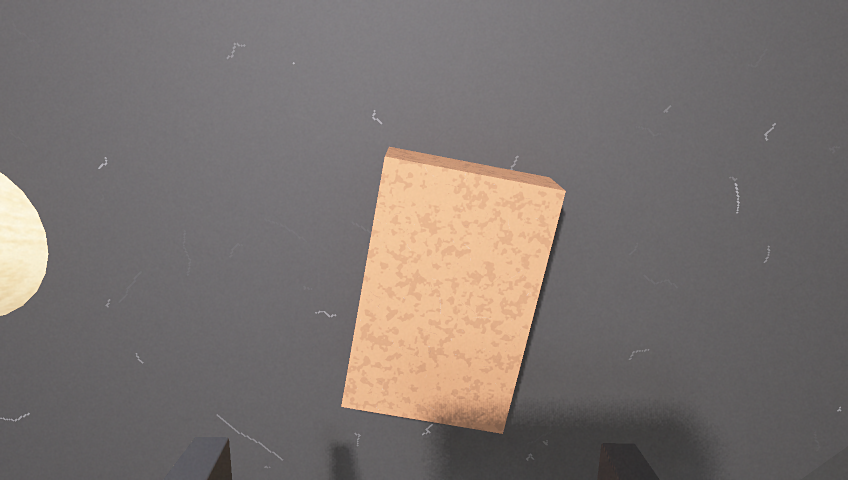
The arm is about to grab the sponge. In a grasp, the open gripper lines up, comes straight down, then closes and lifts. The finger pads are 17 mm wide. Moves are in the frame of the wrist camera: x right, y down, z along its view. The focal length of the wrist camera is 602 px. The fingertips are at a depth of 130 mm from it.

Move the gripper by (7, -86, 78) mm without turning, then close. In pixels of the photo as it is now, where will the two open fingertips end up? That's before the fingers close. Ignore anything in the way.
(325, 134) and (554, 139)

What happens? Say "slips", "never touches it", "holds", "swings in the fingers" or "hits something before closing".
slips

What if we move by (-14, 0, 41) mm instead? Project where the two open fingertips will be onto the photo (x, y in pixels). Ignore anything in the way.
(226, 416) and (505, 421)

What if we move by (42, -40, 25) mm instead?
(426, 280) and (732, 285)

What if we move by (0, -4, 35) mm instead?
(272, 408) and (560, 413)
